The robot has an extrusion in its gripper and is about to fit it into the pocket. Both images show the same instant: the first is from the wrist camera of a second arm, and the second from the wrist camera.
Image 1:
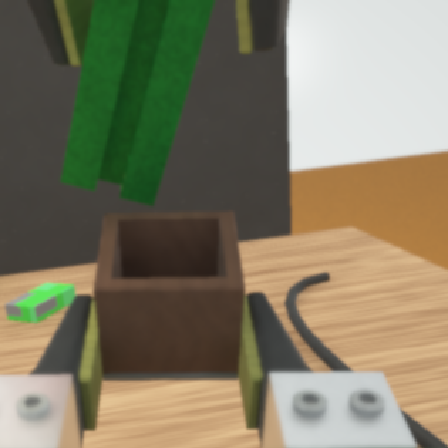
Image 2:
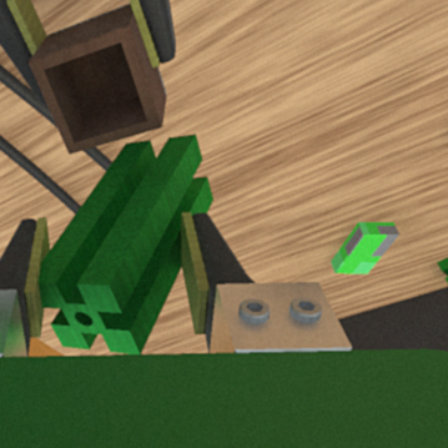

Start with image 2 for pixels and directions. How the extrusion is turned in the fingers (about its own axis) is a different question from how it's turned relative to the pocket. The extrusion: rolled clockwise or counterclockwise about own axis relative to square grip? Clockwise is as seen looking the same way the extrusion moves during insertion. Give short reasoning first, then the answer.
Across its tip, its midline runs from [137, 174] to [205, 168]
Square in the fingers, that would run from [135, 164] to [206, 178]
So it's rolled about 19° counterclockwise
=> Counterclockwise

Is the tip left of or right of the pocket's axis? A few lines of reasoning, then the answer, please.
Tip at [169, 171], pocket at [96, 95]
Gap along the axis ≈ 3.4 mm
Pushed straight in, it lands at [170, 165]
Its miss has a component of 87.8 px right
Scale that way ≈ 3.75 px/mm
Offset = 87.8 / 3.75 = 23.4 mm
=> Right

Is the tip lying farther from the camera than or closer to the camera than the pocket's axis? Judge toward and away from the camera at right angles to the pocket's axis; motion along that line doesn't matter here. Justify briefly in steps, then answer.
Image 2: tip at [169, 171], pocket at [96, 95]
Image 1: tip at [111, 173], pocket at [168, 246]
Let g be the gap along the axis, d the offset away from image 2's camera, and s the offset to the right in image 2
s ≈ 23.4 mm
In image 2 it looks 10.6 mm out along the axis: 0.4 g + 0.9 d - 0.18 s = 10.6
In image 1 it looks 16.2 mm out along the axis: 0.84 g + 0.46 d + 0.28 s = 16.2
Solving: g = 3.3 mm, d = 15.0 mm
=> Farther

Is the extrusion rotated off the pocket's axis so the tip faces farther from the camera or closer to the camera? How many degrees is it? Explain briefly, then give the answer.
Tip at [169, 171]
50 mm back along its center line: [94, 299]
If it were straight, that would be at [157, 292]
The difference has a component of 27.5 px farther from the camera
At about 3.55 px/mm, that's 27.5 / 3.55 = 7.7 mm
Its rear end leans asin(7.7 / 50) = 9° that way, so its tip points closer to the camera
=> Closer, 9°
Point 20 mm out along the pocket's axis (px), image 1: [167, 148]
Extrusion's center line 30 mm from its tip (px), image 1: [145, 32]
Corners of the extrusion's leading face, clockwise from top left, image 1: [72, 143], [156, 165], [153, 206], [60, 182]
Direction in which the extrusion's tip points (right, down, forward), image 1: [-0.26, 0.73, 0.63]
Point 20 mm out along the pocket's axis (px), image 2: [83, 129]
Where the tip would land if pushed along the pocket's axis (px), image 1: [112, 187]

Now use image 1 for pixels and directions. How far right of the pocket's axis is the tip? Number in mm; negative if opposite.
-11.2

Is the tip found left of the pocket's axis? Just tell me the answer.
Yes
